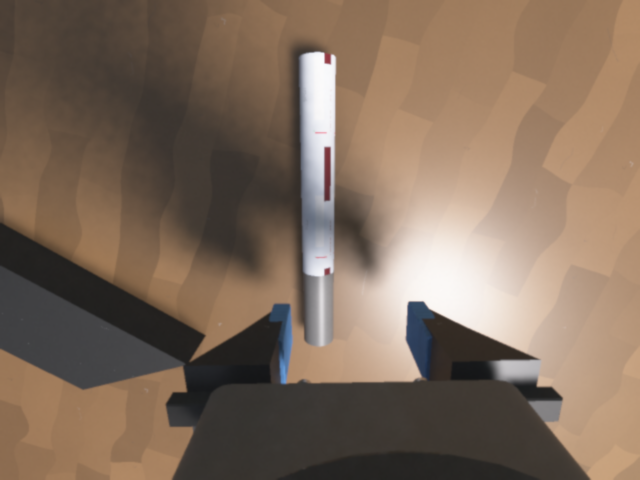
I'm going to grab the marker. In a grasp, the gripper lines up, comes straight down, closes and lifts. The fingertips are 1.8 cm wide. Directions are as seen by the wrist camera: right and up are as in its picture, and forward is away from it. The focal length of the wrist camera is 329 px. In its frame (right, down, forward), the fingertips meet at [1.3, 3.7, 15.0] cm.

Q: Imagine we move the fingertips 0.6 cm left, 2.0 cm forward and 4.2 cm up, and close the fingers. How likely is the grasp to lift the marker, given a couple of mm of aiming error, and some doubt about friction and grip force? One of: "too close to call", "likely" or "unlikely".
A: likely

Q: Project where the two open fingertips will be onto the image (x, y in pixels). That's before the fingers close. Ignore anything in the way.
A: [282, 231] and [383, 229]
